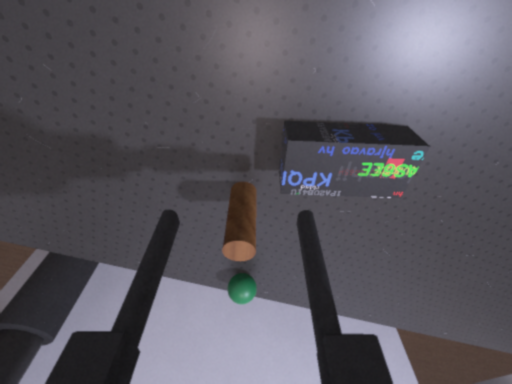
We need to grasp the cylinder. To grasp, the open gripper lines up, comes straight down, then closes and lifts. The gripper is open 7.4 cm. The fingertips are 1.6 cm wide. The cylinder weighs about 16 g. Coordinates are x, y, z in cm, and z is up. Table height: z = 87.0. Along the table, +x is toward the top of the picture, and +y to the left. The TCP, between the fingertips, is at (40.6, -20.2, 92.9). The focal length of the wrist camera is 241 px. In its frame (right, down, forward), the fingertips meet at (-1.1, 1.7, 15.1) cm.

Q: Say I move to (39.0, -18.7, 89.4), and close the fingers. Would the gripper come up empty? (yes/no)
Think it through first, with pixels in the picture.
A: Open fingertips: (175, 200) and (270, 200)
Their height above the table: 2.4 cm
Way in: clear.
The fingers overlap it by 4.0 cm from their tips.
They only catch its edge, so the first finger pushes it aside.
Answer: yes

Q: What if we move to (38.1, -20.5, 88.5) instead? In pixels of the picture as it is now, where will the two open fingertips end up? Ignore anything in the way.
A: (201, 201) and (290, 201)

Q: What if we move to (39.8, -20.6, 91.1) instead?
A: (193, 208) and (299, 208)

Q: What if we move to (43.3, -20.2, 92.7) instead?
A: (169, 182) and (302, 182)
